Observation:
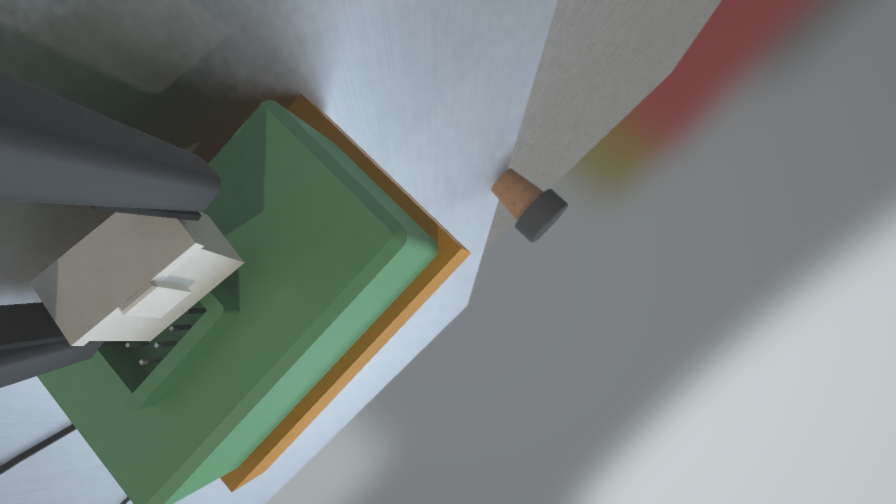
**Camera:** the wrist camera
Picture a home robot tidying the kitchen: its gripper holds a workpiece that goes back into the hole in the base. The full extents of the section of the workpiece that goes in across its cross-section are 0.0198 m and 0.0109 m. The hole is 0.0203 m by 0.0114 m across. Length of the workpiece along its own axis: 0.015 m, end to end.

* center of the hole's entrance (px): (149, 329)
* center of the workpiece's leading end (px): (180, 277)
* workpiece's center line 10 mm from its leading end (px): (137, 268)
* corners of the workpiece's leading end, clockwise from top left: (116, 291), (208, 215), (245, 262), (151, 341)
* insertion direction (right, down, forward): [0.18, 0.07, 0.98]
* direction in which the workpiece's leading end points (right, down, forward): [0.08, 0.17, 0.98]
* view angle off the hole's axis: 43 degrees
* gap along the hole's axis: 2.8 mm
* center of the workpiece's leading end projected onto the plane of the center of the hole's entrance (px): (192, 277)
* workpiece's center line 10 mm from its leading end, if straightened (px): (130, 274)
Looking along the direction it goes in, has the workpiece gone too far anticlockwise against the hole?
No
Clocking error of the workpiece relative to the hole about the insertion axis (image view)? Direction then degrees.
CW 5 deg
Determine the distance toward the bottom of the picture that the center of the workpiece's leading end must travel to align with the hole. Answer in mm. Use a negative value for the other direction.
8.7
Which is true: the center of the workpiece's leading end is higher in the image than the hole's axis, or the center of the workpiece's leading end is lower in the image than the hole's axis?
higher
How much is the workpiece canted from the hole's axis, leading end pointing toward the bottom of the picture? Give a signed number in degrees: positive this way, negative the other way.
6
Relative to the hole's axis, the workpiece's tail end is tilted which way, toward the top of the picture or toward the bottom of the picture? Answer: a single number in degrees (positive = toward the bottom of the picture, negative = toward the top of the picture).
-6
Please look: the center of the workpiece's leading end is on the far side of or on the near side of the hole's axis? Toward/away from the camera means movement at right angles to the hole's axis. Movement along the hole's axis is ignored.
near side
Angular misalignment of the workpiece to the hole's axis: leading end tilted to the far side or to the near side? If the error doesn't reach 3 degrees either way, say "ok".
far side
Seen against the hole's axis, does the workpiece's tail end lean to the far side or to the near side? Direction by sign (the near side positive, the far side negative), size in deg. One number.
6
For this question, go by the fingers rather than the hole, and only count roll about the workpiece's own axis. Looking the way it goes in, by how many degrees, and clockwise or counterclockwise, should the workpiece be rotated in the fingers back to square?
It should be rotated 5° counterclockwise back to square.
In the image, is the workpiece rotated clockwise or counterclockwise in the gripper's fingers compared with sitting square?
clockwise
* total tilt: 8 degrees
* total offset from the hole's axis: 12.0 mm
